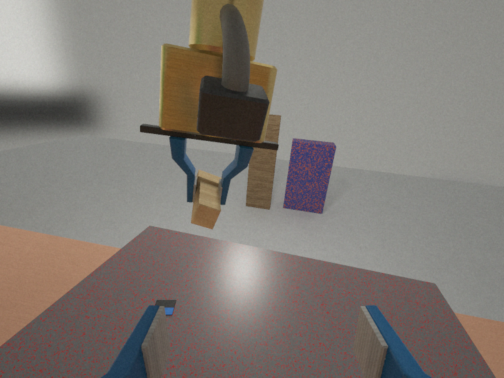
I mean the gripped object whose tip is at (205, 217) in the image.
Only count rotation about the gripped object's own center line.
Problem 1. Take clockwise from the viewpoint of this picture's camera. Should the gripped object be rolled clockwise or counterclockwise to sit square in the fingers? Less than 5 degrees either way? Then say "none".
Counterclockwise
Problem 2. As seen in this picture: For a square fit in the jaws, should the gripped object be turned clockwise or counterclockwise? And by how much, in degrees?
Counterclockwise, 15 degrees
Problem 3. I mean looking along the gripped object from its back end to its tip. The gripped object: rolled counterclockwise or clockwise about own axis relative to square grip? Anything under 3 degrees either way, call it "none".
Counterclockwise
